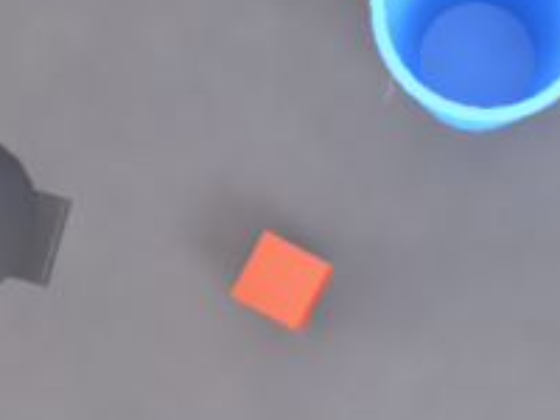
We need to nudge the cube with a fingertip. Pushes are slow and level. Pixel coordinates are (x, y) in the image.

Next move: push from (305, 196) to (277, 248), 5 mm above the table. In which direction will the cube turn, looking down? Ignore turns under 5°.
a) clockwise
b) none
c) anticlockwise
c
